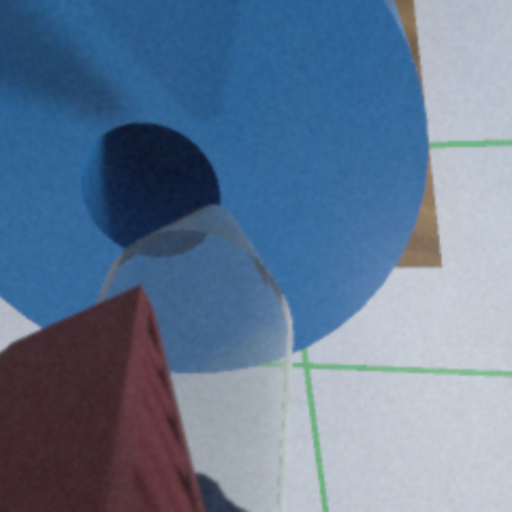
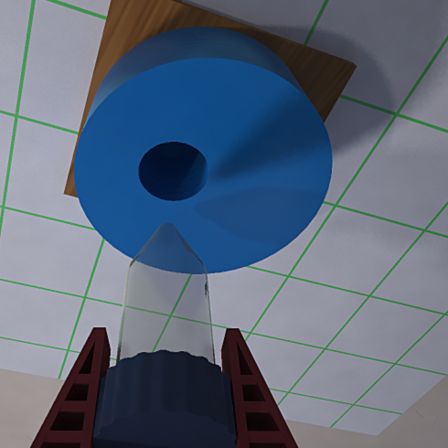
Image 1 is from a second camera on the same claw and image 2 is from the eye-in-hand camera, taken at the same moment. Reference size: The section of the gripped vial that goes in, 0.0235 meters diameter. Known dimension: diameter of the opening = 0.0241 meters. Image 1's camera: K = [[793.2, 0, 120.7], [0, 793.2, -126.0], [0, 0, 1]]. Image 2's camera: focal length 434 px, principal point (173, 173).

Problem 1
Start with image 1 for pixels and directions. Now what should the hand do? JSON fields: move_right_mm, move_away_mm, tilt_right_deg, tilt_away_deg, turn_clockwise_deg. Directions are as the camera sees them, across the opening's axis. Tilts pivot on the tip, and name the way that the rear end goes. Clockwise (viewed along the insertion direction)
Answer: {"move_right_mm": -11.4, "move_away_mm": 7.5, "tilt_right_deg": 0, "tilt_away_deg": 0, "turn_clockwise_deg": 0}
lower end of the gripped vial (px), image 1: (216, 223)
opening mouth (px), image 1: (149, 190)
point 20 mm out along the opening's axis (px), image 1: (120, 262)
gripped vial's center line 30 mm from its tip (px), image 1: (182, 374)
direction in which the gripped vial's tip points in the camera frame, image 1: [0.24, -0.13, 0.96]
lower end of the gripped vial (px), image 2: (167, 229)
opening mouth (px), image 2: (173, 172)
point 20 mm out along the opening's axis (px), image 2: (173, 208)
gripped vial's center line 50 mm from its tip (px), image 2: (165, 368)
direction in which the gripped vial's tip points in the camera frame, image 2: [-0.01, -0.55, 0.84]
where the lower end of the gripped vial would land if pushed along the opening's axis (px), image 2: (167, 204)
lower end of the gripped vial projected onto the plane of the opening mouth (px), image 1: (226, 176)

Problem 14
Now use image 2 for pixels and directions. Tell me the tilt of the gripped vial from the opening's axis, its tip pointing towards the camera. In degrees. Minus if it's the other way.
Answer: 0.0
